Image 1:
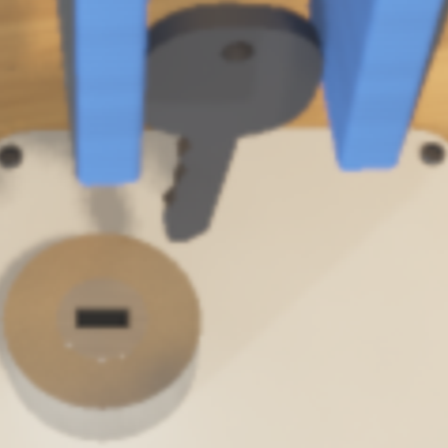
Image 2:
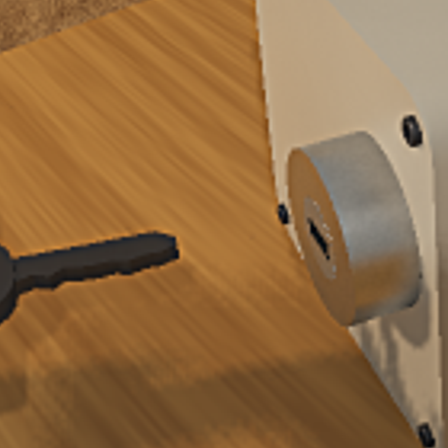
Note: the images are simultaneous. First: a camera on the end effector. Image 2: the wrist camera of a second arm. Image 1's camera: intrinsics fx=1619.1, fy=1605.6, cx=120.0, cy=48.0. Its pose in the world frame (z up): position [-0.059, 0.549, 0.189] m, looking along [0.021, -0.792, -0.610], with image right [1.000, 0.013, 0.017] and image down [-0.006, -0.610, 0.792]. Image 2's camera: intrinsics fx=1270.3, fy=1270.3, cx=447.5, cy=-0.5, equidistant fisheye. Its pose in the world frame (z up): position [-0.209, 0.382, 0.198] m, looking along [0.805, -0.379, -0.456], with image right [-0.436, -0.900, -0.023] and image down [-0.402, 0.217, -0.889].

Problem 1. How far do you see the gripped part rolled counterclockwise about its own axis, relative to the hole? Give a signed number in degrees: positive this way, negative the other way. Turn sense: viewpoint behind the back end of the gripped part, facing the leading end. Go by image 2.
3

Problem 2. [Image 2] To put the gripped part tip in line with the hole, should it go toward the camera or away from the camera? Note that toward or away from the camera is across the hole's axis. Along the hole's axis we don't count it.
toward

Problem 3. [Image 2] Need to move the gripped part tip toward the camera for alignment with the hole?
yes

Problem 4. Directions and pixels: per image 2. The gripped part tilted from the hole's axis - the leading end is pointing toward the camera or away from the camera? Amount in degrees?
5° toward

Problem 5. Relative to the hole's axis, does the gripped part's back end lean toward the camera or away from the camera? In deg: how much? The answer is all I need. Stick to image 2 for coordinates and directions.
5° away

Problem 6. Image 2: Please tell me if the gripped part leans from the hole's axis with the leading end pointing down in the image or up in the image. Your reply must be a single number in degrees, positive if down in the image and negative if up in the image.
4

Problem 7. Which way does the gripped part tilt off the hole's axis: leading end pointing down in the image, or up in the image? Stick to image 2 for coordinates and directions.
down
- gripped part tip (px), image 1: [176, 234]
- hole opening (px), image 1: [102, 318]
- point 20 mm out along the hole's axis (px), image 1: [103, 249]
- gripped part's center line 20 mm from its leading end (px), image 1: [200, 155]
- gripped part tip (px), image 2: [177, 247]
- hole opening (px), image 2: [319, 238]
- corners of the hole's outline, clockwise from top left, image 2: [308, 215], [327, 244], [329, 261], [310, 232]
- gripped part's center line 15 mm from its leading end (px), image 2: [86, 264]
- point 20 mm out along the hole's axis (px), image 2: [198, 272]
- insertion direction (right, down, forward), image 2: [0.90, -0.22, 0.38]
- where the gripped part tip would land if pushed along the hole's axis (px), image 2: [297, 213]
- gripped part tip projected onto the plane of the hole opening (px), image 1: [171, 305]

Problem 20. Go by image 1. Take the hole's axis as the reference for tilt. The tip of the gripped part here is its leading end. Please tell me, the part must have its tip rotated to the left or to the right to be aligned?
To the right.

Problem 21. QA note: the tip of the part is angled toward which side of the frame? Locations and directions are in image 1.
Left
